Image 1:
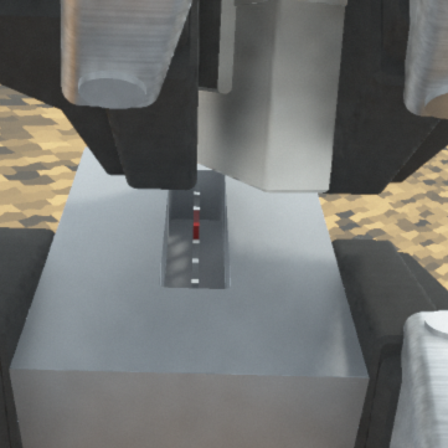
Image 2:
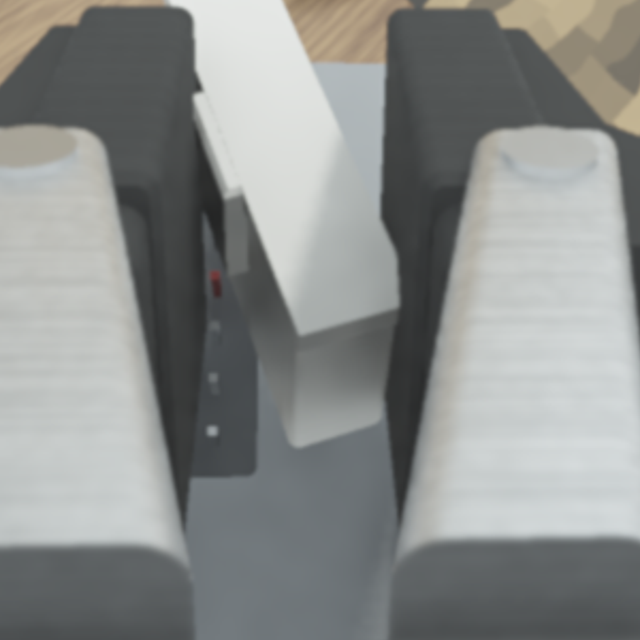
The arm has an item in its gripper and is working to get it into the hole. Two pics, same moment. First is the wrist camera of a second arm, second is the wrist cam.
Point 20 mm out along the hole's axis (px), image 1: [201, 30]
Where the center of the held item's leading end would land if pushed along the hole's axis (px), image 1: [239, 222]
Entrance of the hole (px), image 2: [213, 295]
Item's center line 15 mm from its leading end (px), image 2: [277, 149]
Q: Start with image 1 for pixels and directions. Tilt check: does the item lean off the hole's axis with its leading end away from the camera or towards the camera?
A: Towards
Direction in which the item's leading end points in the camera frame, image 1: [-0.06, 0.92, 0.39]
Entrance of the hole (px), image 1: [196, 220]
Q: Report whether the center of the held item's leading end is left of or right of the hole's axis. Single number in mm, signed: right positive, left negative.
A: 4.8
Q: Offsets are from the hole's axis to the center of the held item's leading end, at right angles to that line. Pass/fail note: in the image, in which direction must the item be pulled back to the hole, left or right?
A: Left
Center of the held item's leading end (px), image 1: [242, 171]
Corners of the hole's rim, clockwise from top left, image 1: [170, 168], [224, 170], [231, 289], [158, 287]
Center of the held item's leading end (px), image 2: [274, 273]
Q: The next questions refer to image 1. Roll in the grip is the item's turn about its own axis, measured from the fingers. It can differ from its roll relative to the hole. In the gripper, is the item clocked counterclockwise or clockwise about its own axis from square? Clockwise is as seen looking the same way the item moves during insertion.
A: Counterclockwise
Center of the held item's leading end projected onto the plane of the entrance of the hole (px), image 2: [274, 294]
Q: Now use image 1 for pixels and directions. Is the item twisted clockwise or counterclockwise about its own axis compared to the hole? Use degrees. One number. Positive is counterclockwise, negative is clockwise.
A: 18
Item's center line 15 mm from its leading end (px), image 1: [251, 17]
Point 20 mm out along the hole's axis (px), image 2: [198, 213]
